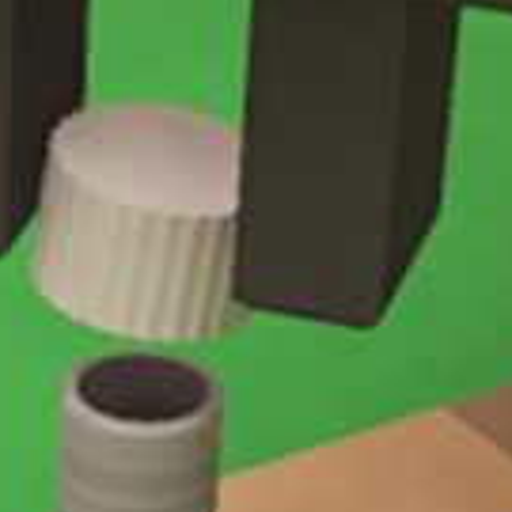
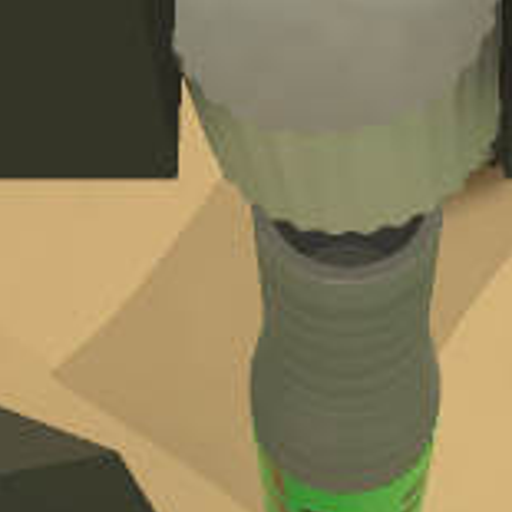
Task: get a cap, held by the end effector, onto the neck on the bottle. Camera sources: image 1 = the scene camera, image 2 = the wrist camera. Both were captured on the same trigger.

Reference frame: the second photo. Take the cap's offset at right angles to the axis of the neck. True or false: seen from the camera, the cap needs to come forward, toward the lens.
True
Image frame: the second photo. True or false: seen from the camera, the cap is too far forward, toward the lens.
False
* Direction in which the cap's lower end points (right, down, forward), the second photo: [0.11, 0.30, 0.95]
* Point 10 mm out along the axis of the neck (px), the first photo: (147, 291)
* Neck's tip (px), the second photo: (347, 196)
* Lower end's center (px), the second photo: (351, 100)
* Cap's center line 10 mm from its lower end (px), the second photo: (335, 9)
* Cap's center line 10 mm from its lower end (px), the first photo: (163, 181)
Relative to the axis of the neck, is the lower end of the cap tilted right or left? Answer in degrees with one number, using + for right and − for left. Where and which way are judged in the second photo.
7
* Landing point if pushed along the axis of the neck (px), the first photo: (138, 392)
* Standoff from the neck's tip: 11.2 mm
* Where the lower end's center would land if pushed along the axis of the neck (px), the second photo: (350, 187)
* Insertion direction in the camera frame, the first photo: [-0.01, 0.80, 0.60]
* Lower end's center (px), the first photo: (144, 282)
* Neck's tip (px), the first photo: (142, 389)
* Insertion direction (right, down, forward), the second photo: [0.00, 0.34, 0.94]
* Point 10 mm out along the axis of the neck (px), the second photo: (348, 119)
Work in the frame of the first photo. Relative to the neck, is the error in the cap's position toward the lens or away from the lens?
Toward the lens
